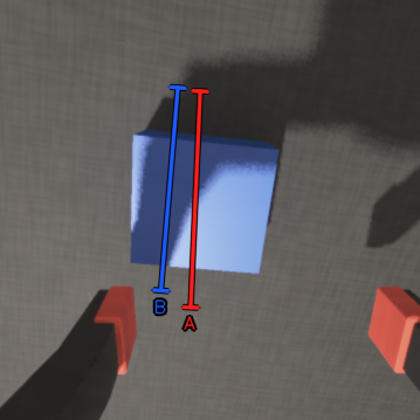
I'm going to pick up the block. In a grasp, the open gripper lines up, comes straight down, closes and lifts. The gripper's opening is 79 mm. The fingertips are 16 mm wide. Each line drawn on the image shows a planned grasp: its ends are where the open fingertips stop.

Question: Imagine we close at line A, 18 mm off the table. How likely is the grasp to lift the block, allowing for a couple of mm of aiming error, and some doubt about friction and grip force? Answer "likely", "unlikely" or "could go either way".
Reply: likely
